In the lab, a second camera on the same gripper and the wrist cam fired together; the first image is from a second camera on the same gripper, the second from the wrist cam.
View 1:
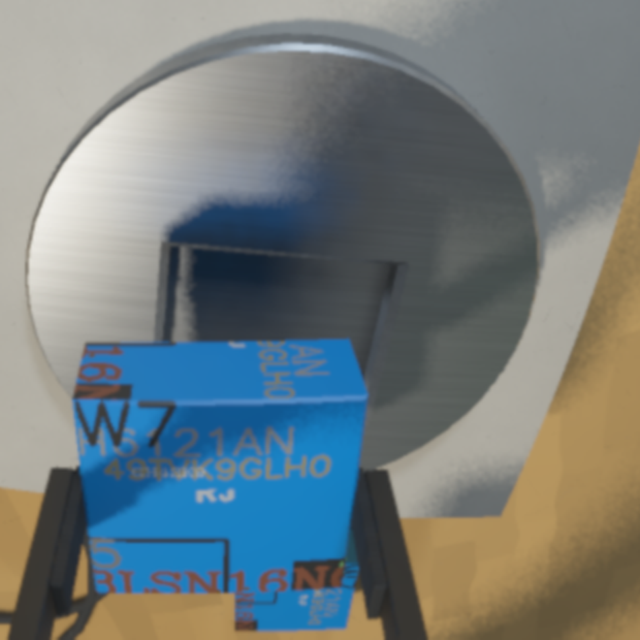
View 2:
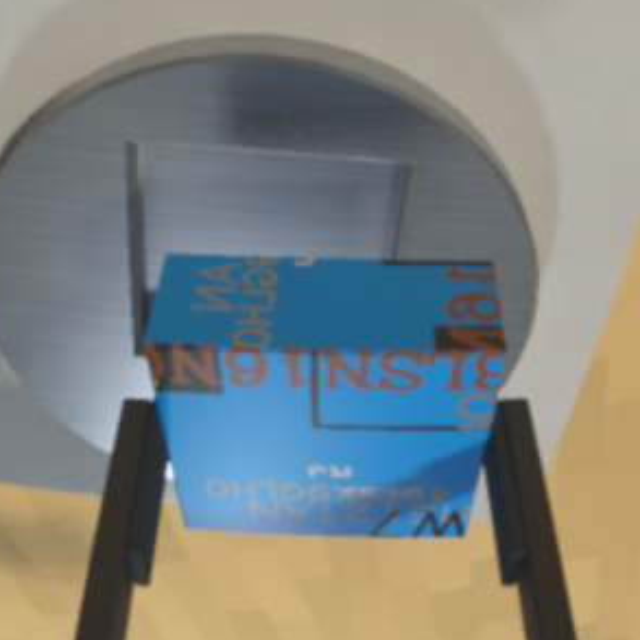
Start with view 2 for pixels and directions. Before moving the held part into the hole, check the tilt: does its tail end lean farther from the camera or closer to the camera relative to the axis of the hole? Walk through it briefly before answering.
Leading end at (328, 364)
20 mm back along its center line: (324, 454)
If it were straight, that would be at (329, 448)
The difference has a component of 6.2 px farther from the camera
At about 3.9 px/mm, that's 6.2 / 3.9 = 1.6 mm
Its tail end leans asin(1.6 / 20) = 5° that way, so its leading end points closer to the camera
Final answer: farther
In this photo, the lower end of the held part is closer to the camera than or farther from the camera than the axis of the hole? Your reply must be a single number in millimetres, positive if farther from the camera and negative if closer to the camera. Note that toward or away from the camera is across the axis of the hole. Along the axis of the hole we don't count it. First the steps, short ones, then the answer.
View 2: leading end at (328, 364), hole at (265, 269)
View 1: leading end at (217, 443), hole at (271, 354)
Let g be the gap along the axis, d the offset away from view 2's camera, and s the offset to the right in view 2
s ≈ 12.7 mm
In view 2 it looks 16.1 mm out along the axis: 0.62 g + 0.79 d - 0.04 s = 16.1
In view 1 it looks 18.4 mm out along the axis: 0.6 g - 0.79 d - 0.12 s = 18.4
Solving: g = 29.9 mm, d = -2.5 mm
Final answer: -2.5
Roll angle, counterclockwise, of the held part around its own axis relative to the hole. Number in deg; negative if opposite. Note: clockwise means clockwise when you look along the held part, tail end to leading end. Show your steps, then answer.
Across its leading end, its midline runs from (187, 358) to (471, 365)
Matched to the hole, that would run from (186, 349) to (468, 374)
So it's rolled about 5° counterclockwise
Final answer: 5
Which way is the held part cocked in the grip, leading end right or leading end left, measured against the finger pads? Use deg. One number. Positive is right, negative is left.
2
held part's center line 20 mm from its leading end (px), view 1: (220, 506)
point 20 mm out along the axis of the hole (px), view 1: (275, 407)
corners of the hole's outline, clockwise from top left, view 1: (169, 249), (399, 269), (356, 439), (155, 426)
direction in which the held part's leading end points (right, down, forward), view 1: [-0.02, -0.32, 0.95]
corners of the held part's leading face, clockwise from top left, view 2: (170, 253), (488, 260), (456, 448), (201, 441)
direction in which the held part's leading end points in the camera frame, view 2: [0.04, -0.57, 0.82]
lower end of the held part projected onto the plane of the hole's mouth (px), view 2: (327, 262)
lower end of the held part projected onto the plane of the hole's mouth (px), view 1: (218, 360)
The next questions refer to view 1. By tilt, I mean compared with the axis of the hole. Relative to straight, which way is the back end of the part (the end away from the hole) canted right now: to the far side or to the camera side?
Camera side
